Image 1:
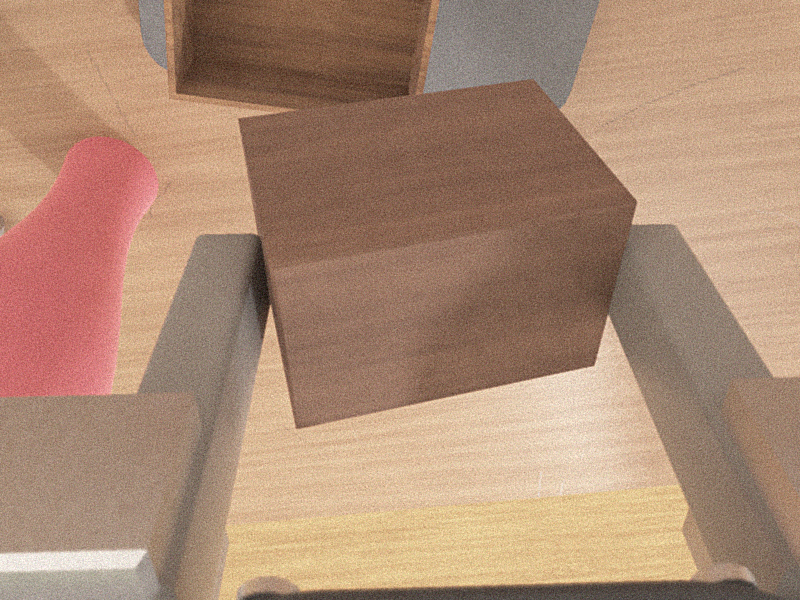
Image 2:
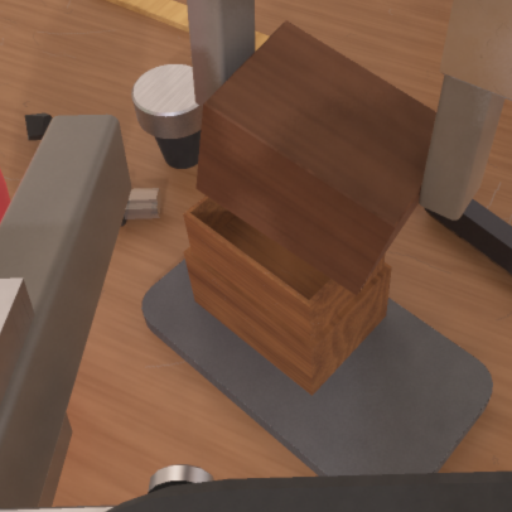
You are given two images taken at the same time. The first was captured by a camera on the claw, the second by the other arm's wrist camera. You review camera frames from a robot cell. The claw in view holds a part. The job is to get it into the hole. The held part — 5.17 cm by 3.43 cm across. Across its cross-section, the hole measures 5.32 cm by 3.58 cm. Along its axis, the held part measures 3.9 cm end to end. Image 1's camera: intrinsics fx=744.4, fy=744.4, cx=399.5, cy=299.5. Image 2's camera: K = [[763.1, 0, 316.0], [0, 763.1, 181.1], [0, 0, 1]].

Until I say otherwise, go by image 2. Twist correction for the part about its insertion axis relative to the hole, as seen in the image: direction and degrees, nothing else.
clockwise 9°
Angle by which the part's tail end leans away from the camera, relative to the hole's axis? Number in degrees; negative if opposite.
-11
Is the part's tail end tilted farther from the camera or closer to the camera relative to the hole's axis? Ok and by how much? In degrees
Closer, 11°
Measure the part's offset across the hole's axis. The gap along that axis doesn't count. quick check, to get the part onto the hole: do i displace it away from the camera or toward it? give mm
away from the camera, 22 mm
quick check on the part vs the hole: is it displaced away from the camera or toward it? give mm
toward the camera, 22 mm
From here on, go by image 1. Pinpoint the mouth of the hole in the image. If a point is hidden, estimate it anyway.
(299, 31)
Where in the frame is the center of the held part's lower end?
(391, 181)
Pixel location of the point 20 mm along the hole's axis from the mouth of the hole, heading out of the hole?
(290, 70)
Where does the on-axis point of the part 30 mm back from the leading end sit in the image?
(439, 285)
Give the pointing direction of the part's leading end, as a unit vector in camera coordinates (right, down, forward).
[-0.26, -0.66, 0.71]
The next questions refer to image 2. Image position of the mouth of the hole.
(284, 221)
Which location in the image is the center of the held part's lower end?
(309, 198)
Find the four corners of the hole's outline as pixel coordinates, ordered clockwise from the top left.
(189, 212), (263, 153), (380, 229), (308, 300)
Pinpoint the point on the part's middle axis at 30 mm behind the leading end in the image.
(329, 137)
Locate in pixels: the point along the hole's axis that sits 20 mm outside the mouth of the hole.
(281, 181)
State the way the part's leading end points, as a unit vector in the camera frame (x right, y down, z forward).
[-0.18, 0.51, 0.84]
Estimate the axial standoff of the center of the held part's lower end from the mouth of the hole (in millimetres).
38 mm
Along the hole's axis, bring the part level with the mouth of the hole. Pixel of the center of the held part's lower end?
(310, 275)
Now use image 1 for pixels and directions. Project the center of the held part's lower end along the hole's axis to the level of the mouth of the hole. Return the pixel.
(391, 92)
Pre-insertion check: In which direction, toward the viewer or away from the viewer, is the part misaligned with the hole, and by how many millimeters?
Away from the viewer, 11 mm
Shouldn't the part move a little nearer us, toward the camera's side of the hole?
Yes
